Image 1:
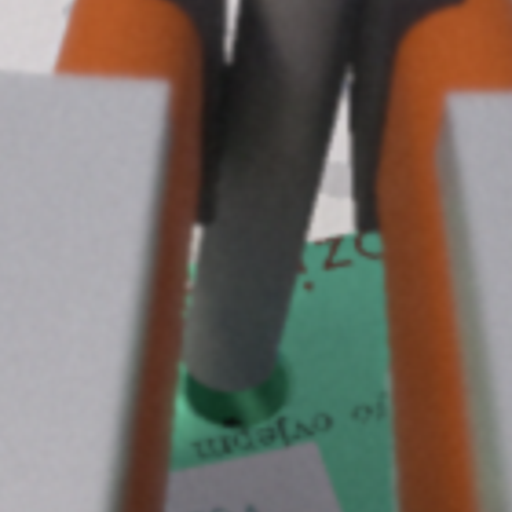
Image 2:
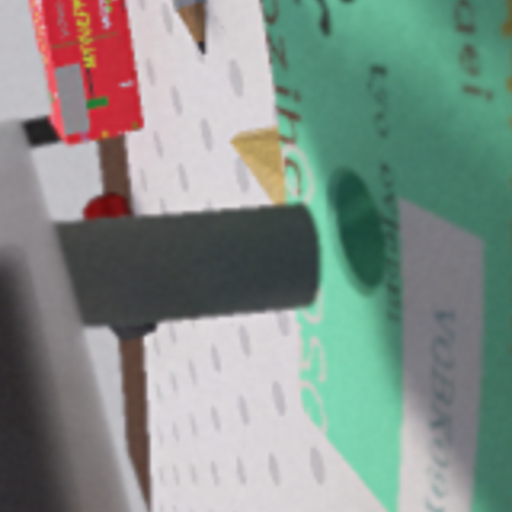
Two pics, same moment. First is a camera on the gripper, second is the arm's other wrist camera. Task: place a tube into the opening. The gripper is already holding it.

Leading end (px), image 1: (227, 354)
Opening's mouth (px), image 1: (236, 381)
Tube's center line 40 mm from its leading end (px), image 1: (288, 63)
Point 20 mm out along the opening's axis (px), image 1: (242, 279)
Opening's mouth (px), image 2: (354, 231)
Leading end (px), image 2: (303, 255)
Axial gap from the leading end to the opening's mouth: 5.8 mm
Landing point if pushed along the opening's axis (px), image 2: (353, 241)
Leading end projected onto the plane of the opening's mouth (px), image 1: (226, 381)

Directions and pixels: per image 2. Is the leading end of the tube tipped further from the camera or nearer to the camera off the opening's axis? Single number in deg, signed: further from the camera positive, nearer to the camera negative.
-1
